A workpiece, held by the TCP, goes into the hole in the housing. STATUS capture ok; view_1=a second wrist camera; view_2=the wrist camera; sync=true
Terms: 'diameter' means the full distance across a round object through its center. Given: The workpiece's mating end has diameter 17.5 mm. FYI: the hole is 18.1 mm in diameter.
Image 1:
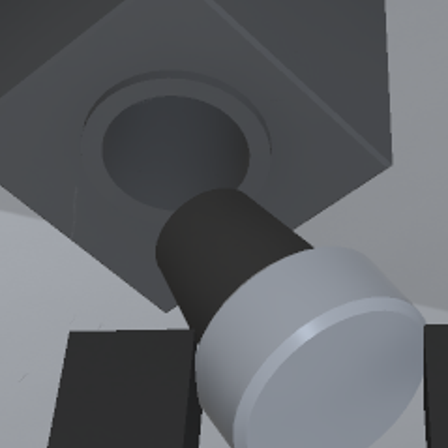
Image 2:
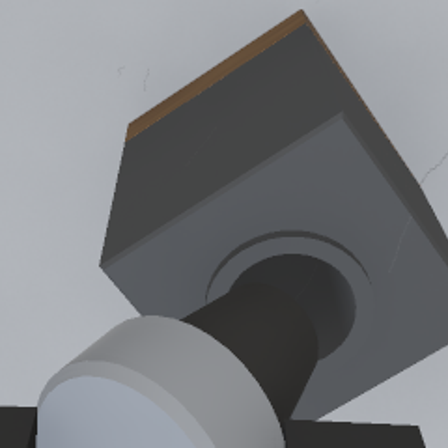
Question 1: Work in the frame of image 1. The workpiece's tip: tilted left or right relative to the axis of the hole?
left

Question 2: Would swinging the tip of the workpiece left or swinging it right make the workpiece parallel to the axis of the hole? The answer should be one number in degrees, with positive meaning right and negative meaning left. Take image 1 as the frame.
32

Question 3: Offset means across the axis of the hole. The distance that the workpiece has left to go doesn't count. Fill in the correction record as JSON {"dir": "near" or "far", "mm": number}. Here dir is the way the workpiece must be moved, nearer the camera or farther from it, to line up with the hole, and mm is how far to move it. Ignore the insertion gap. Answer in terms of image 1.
{"dir": "near", "mm": 3.2}
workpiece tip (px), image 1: [206, 235]
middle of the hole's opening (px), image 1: [175, 155]
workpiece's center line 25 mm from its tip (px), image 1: [318, 370]
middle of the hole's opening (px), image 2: [290, 311]
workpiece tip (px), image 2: [268, 334]
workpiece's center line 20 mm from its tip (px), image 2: [178, 430]
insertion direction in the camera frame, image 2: [-0.01, -0.29, 0.96]
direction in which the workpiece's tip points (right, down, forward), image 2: [0.52, -0.18, 0.84]
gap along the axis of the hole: 10.3 mm
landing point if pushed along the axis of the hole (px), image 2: [262, 285]
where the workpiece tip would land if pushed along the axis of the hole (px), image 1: [212, 179]
